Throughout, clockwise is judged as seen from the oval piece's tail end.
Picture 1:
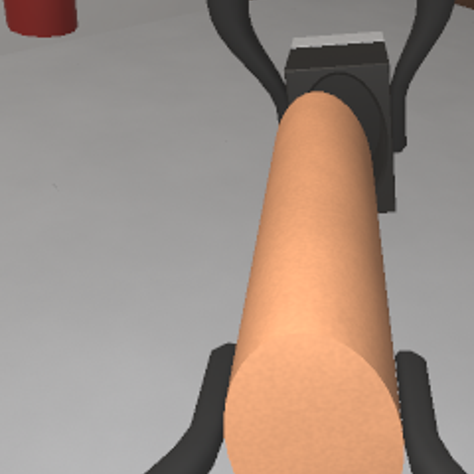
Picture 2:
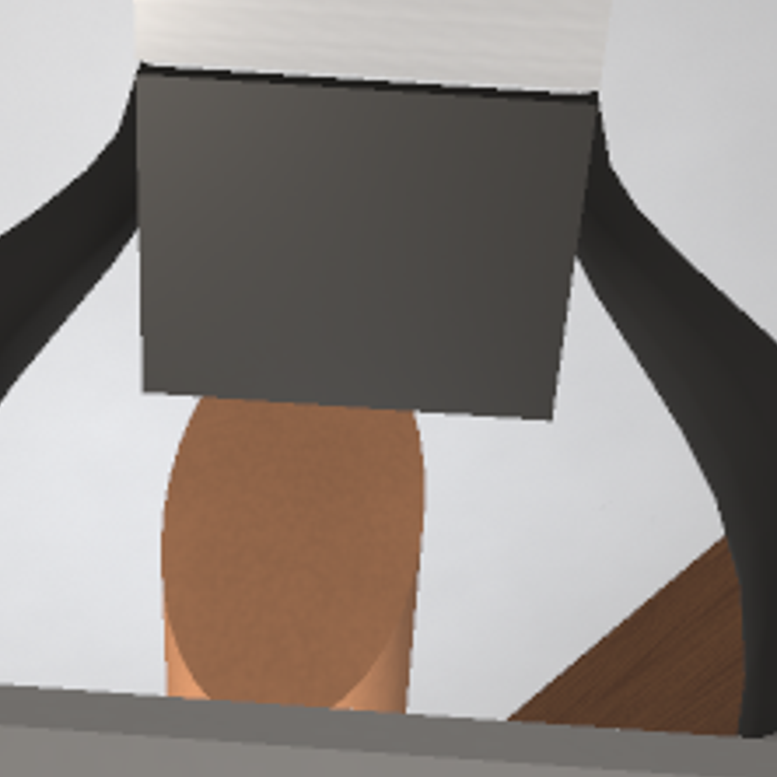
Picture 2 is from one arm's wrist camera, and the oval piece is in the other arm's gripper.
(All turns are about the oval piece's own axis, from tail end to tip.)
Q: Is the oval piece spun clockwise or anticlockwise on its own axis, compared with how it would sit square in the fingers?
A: anticlockwise

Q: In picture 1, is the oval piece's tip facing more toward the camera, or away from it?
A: away
